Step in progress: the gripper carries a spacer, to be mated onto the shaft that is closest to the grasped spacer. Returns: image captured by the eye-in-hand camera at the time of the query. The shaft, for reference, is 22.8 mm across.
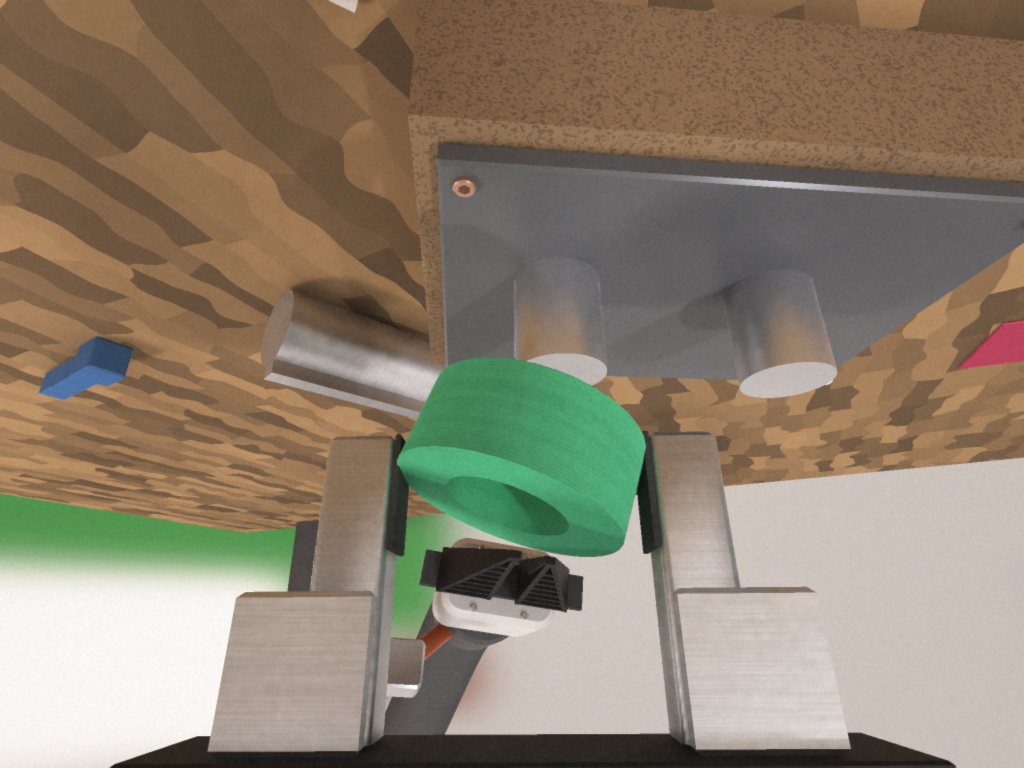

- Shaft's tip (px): x=560, y=374
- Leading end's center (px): x=536, y=424
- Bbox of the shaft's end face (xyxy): [514, 353, 606, 391]
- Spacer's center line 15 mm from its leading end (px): x=513, y=488
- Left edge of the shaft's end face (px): x=515, y=375
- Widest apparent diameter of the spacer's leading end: 220 px
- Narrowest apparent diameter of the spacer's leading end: 100 px
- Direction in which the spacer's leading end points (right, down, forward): [0.32, -0.80, 0.50]
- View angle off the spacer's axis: 63°
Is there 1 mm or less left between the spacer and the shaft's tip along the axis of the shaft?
No
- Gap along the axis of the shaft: 18 mm
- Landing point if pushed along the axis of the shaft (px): x=534, y=347
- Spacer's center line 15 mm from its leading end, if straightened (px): x=538, y=495
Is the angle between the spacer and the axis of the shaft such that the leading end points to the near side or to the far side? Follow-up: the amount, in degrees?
Far side, 10°
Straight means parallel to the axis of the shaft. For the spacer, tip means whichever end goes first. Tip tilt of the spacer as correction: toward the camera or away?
As correction, the tip should be tilted 10° toward the camera.
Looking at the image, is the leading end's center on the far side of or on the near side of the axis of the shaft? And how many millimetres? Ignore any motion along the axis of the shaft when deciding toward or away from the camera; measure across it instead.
Near side, 15 mm
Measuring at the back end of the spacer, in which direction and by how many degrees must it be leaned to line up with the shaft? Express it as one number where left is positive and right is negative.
-19°
